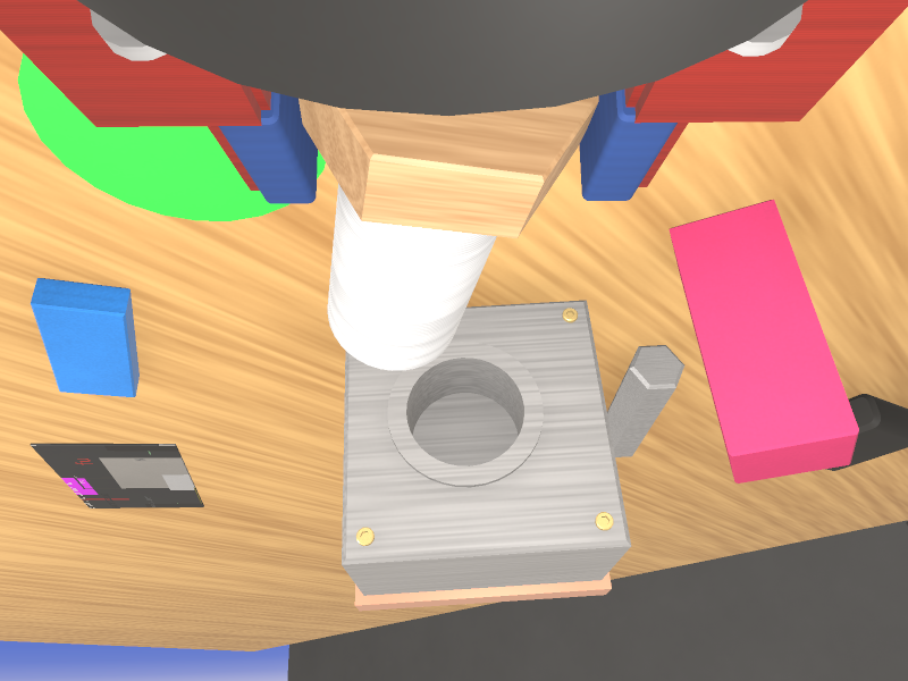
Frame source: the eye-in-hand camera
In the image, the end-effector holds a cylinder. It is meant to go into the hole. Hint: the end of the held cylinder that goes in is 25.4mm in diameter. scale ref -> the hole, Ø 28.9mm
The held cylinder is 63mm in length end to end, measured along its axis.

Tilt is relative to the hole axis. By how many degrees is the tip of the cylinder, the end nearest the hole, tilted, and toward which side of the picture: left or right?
12° to the left

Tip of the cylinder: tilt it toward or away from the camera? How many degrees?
Toward, 3°

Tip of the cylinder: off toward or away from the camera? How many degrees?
Away, 3°

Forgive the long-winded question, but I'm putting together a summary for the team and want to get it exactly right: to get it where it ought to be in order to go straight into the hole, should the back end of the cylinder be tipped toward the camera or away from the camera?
Away

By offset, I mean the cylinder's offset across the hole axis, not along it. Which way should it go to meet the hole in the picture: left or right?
Right

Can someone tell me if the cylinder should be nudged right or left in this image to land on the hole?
It should be nudged right.

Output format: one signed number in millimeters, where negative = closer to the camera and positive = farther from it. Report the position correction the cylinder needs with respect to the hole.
-4

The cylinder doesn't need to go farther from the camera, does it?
No, it doesn't.

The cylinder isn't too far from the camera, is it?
Yes, it is.
